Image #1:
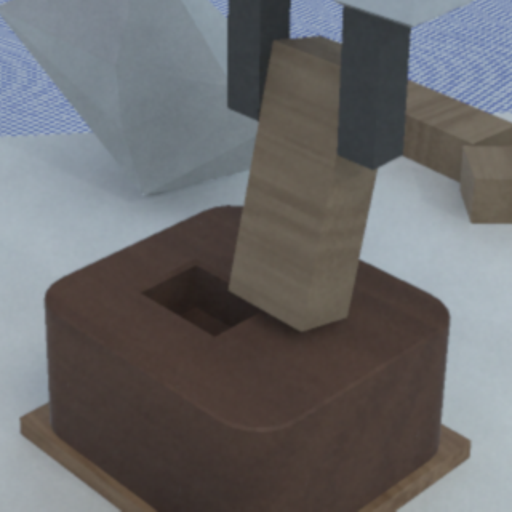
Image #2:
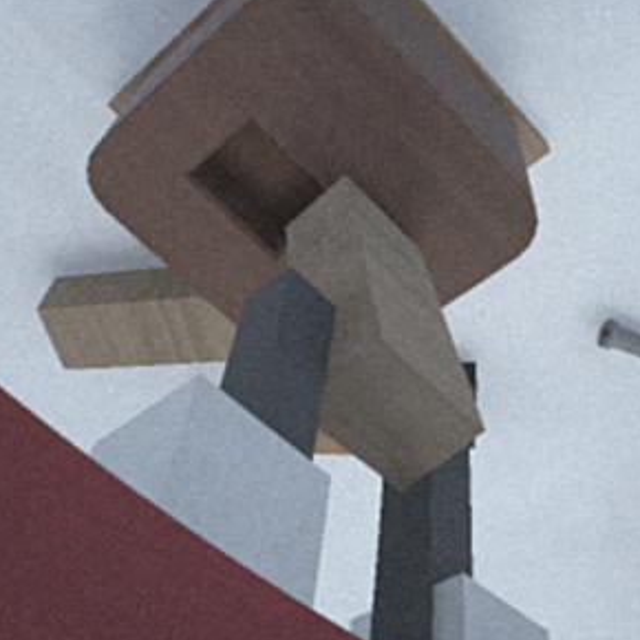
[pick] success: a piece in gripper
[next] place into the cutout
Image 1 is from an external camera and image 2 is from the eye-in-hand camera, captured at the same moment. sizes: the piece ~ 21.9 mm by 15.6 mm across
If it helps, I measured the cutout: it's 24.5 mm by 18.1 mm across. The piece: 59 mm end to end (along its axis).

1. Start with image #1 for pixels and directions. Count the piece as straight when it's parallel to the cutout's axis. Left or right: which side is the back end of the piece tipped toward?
Right
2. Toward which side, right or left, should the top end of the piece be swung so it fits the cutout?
left
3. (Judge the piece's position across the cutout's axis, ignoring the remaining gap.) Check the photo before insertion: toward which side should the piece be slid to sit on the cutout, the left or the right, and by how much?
The left, 18.5 mm
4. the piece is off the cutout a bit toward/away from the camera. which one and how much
toward, 6.7 mm
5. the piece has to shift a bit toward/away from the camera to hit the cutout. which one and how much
away, 6.7 mm
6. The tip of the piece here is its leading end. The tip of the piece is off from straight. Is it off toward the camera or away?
toward
